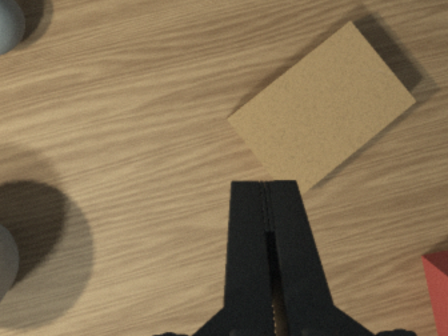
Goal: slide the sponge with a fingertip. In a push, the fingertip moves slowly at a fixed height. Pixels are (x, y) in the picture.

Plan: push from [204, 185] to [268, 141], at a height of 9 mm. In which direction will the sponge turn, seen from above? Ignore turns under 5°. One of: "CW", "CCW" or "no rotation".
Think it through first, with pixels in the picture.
In the picture, it goes mostly right.
The center of mass is at [317, 109].
The push's line passes through the center of mass.
Pushing right, through the center of mass, slides it with almost no turn.
Answer: no rotation
